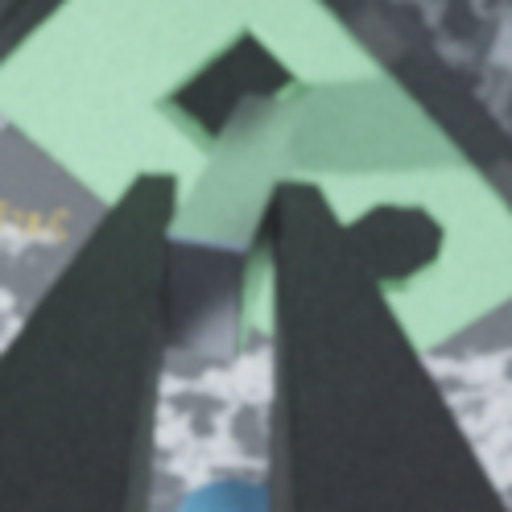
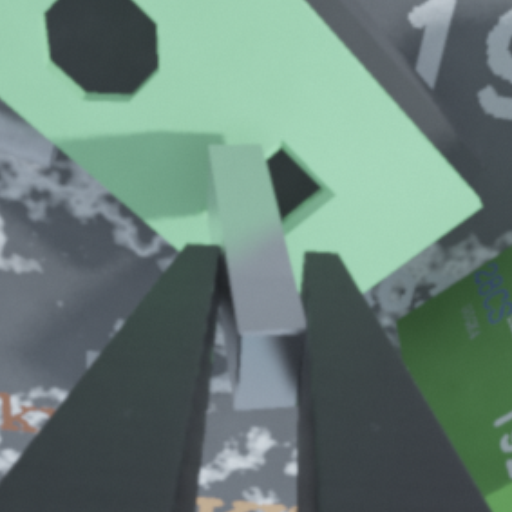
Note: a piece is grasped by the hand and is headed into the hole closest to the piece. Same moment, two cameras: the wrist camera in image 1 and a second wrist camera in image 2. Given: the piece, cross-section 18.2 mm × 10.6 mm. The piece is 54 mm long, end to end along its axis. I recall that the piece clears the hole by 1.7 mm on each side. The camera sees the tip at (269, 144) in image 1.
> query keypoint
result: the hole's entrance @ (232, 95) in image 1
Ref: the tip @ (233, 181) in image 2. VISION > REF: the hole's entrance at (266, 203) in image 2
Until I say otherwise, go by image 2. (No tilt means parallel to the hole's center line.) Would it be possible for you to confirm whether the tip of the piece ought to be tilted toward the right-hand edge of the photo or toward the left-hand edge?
It ought to be tilted toward the right-hand edge.
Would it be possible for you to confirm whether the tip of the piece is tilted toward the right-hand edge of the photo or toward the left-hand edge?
It is tilted toward the left-hand edge.
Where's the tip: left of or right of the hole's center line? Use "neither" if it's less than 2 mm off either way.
Left
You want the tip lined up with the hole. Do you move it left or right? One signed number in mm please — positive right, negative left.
7.4
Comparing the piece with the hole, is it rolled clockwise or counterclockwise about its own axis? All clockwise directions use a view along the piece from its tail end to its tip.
Counterclockwise
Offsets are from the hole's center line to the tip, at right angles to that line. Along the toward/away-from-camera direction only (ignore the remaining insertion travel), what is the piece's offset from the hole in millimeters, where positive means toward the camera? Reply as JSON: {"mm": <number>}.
{"mm": 7.0}
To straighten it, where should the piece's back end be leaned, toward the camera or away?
It should be leaned toward the camera.
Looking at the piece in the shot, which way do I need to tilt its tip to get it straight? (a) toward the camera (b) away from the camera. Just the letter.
b
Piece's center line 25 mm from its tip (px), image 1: (243, 204)
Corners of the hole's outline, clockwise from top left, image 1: (163, 105), (250, 32), (303, 85), (216, 154)
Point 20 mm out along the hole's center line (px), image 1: (227, 152)
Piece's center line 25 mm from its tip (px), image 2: (247, 257)
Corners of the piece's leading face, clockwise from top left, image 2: (210, 145), (258, 144), (254, 213), (209, 215)
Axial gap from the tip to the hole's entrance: 4.4 mm
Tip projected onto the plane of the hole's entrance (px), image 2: (234, 171)
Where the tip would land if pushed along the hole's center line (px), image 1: (269, 132)
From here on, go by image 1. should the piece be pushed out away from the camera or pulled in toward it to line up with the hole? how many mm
pulled in toward the camera, 7.3 mm
